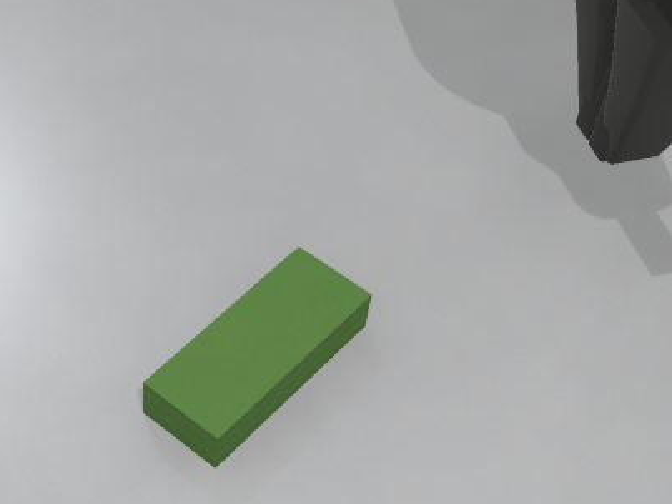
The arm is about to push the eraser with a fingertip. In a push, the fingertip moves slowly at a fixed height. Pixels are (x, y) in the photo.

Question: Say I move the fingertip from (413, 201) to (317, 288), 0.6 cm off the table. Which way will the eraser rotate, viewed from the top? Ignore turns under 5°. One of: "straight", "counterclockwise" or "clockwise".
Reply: straight
